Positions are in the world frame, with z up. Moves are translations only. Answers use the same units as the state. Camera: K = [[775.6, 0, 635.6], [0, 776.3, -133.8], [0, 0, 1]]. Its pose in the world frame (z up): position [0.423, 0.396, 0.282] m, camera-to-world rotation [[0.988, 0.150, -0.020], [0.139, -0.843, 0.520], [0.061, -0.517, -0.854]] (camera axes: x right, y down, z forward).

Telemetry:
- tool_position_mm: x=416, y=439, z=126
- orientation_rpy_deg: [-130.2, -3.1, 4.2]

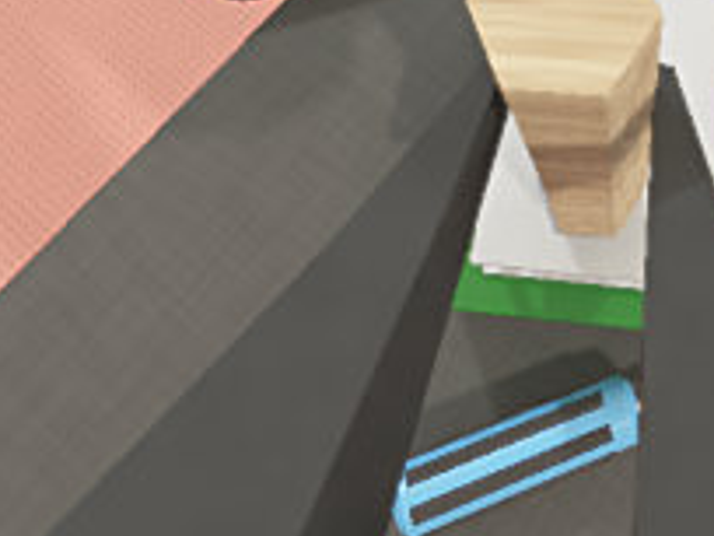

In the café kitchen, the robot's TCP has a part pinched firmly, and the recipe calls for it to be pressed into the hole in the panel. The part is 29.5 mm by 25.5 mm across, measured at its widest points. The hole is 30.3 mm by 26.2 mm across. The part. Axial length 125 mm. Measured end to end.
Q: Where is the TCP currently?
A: x=416, y=439, z=126
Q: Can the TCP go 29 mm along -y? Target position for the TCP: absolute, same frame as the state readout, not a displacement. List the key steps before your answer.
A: Now at x=416, y=439, z=126
Move by x=0, y=-29, z=0
x: 416 + 0 = 416
y: 439 - 29 = 410
z: 126 + 0 = 126
Answer: x=416, y=410, z=126
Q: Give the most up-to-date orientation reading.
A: [-130.2, -3.1, 4.2]
